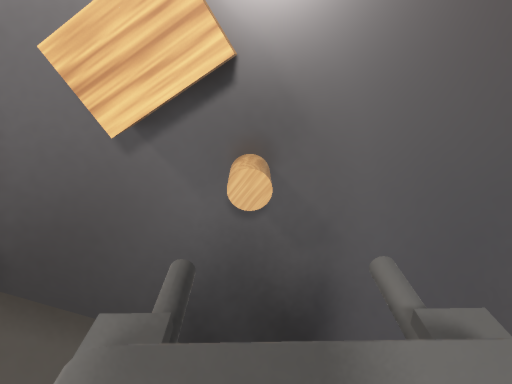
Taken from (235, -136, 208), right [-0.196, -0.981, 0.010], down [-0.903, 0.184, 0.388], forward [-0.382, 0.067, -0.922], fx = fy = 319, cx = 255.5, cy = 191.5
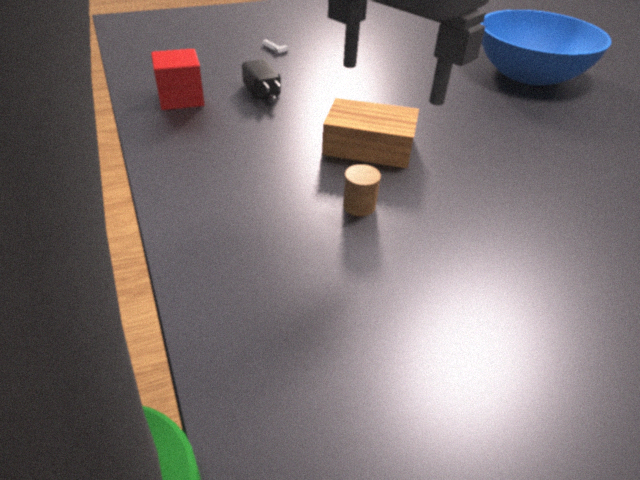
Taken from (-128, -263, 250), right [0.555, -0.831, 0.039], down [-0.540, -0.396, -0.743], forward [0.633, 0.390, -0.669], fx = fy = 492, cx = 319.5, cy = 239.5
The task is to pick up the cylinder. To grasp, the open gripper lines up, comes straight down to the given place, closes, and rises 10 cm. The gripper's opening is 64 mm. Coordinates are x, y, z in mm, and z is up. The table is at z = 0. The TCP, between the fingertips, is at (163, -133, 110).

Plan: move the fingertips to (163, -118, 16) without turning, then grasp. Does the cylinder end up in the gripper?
Yes
